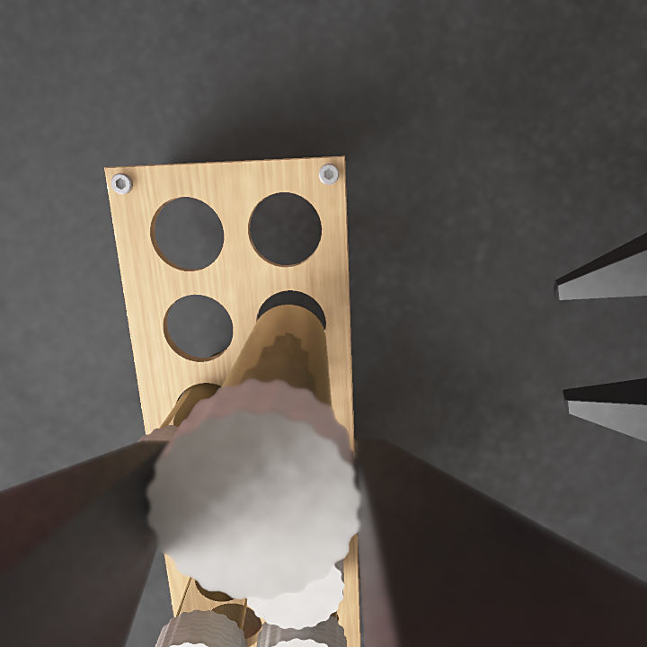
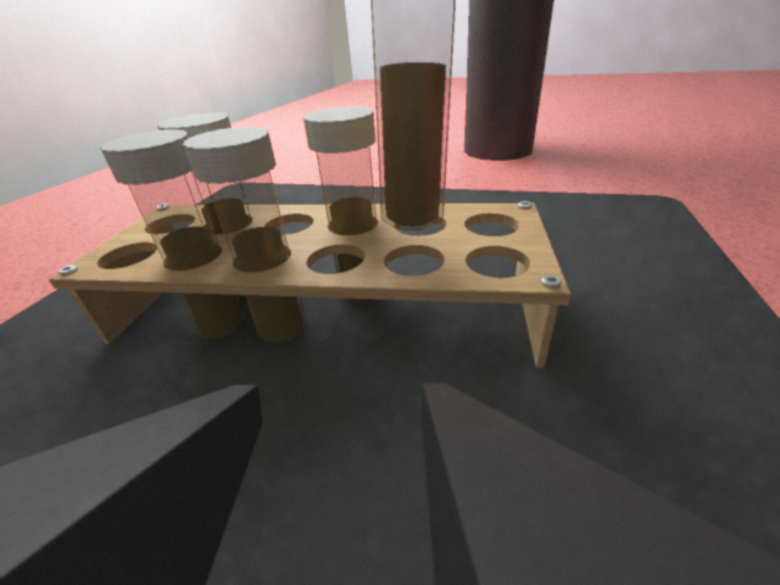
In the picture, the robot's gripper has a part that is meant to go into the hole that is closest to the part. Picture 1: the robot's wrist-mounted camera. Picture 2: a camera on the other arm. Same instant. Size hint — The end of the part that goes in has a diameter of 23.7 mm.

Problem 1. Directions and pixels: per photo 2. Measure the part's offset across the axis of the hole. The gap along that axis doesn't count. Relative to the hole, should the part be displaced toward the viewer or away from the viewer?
Away from the viewer
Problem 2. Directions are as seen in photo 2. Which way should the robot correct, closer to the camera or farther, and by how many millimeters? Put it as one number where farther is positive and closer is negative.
+1 mm
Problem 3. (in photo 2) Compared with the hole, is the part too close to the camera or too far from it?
Too close
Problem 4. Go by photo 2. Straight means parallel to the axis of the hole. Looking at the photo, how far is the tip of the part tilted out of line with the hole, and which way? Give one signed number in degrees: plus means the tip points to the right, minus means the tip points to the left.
-2°
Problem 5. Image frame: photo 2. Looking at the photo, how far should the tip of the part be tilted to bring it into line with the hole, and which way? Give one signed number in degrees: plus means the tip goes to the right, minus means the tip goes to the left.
2°
